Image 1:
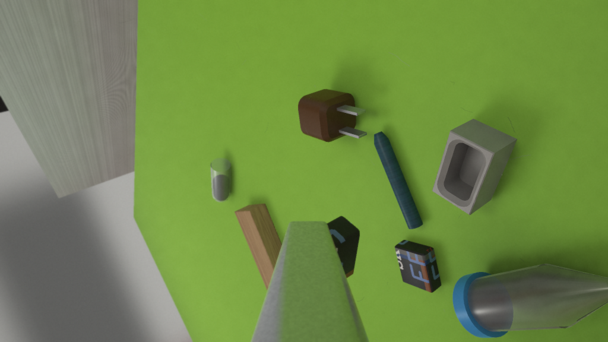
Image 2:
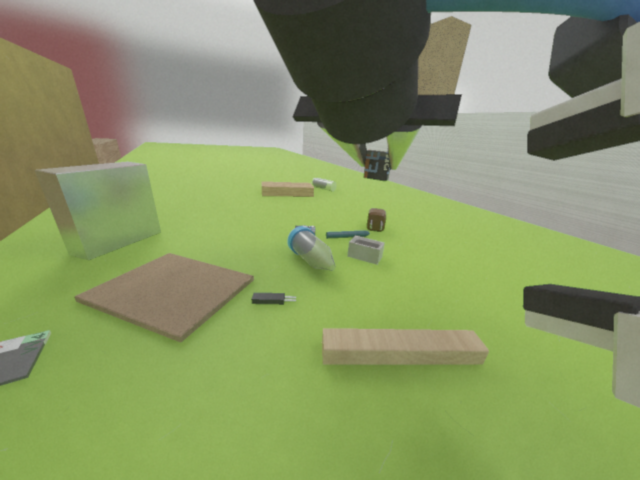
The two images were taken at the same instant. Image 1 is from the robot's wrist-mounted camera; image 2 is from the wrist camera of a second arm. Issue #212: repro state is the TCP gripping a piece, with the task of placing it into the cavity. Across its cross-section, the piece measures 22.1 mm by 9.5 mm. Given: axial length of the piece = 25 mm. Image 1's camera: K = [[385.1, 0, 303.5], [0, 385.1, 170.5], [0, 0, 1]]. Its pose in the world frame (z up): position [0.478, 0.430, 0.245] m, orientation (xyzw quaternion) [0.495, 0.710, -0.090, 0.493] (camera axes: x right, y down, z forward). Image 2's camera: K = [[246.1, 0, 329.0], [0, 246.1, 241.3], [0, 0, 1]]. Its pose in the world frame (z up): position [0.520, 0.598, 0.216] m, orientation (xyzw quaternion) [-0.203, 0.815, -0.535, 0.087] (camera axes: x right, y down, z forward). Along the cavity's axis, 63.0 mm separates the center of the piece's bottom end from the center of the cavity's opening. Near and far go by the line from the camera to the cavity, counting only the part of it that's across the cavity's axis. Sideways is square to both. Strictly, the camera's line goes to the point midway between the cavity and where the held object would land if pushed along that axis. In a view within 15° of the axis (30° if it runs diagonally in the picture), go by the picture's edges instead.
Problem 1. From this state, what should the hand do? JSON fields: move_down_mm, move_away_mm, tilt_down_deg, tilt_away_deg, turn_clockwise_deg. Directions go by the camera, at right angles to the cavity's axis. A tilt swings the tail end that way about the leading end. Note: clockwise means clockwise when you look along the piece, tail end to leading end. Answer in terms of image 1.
{"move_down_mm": -0.5, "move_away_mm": -0.8, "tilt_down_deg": 1, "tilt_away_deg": 0, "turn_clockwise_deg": 0}
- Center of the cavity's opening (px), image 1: (459, 174)
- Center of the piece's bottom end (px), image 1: (348, 245)
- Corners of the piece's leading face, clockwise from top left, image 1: (342, 215), (360, 230), (353, 272), (337, 257)
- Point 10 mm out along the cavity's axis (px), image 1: (445, 183)
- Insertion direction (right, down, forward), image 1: [0.79, -0.36, 0.50]
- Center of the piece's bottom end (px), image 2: (375, 179)
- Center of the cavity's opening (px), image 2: (367, 242)
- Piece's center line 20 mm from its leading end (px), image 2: (379, 156)
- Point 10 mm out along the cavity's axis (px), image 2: (368, 233)
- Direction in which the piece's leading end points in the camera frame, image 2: [-0.08, 0.91, 0.41]
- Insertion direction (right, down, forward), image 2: [-0.08, 0.91, 0.41]
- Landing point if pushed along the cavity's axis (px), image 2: (366, 241)
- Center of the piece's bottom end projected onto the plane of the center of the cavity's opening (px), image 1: (459, 176)
